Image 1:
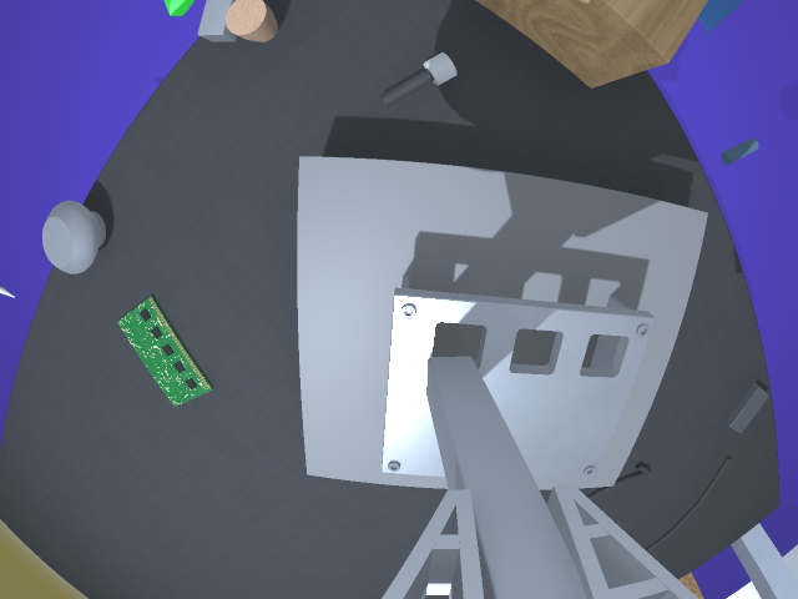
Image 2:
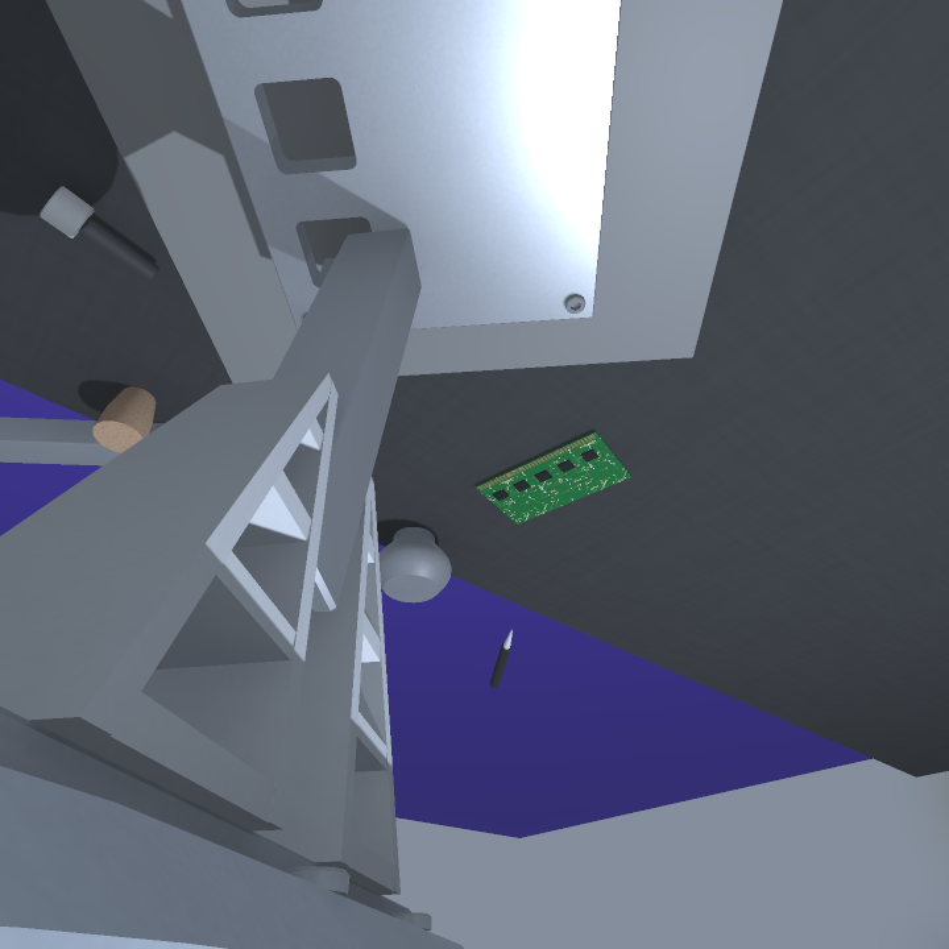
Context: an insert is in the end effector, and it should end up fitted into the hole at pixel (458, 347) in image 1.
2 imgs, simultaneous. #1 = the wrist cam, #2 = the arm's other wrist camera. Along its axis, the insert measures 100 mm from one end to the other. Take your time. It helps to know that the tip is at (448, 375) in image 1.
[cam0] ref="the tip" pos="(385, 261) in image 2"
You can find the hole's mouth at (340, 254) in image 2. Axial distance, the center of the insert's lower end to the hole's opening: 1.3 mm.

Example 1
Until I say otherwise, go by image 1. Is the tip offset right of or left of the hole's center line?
left
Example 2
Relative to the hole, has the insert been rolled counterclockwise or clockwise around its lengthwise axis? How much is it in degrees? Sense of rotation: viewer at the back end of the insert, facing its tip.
4° counterclockwise
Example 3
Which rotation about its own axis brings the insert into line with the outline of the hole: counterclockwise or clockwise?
clockwise
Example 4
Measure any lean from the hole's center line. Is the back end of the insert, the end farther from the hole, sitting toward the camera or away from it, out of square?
Toward the camera
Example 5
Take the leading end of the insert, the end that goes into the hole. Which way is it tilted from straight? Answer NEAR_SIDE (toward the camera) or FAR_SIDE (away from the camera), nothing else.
FAR_SIDE
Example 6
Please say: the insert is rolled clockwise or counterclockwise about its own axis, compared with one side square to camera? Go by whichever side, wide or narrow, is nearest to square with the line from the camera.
clockwise
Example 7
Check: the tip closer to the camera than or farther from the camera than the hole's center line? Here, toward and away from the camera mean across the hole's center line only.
farther
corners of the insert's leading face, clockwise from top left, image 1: (429, 358), (469, 357), (466, 392), (428, 393)
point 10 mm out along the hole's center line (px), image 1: (461, 360)
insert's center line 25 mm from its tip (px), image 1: (461, 412)
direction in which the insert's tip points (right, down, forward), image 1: [-0.06, -0.29, 0.96]
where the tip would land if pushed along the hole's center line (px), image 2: (386, 258)
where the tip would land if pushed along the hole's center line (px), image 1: (448, 373)
